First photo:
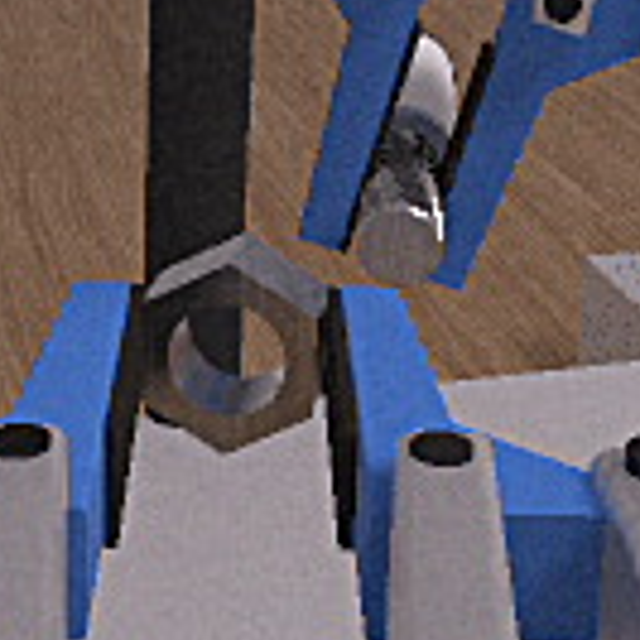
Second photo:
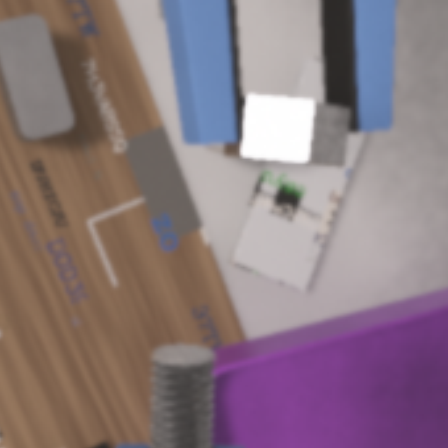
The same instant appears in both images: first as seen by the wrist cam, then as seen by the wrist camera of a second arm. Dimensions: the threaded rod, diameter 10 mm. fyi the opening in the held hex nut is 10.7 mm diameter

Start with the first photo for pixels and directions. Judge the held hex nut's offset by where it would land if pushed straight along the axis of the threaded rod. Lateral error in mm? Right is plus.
-14.3 mm
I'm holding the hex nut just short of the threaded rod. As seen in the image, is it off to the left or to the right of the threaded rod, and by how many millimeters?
To the left, 14.3 mm
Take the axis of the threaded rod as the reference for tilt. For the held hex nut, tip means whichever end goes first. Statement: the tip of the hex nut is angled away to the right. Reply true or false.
true
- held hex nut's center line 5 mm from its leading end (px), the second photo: x=286, y=127
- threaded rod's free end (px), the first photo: x=399, y=248
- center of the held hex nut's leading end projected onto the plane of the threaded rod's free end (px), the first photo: x=271, y=233
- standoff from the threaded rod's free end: 29.2 mm
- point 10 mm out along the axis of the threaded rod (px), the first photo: x=397, y=276
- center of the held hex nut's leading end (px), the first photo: x=243, y=324
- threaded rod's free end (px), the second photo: x=183, y=352
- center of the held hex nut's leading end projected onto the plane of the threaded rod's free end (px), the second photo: x=273, y=349
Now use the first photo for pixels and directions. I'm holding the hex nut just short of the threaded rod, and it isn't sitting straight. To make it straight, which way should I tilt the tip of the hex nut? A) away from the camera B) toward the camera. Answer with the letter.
A
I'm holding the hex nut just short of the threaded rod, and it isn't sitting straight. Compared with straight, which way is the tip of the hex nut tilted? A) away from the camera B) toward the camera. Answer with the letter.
B
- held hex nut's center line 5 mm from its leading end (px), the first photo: x=233, y=345
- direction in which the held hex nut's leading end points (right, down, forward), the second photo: [-0.10, 0.98, 0.17]
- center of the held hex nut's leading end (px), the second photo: x=282, y=161
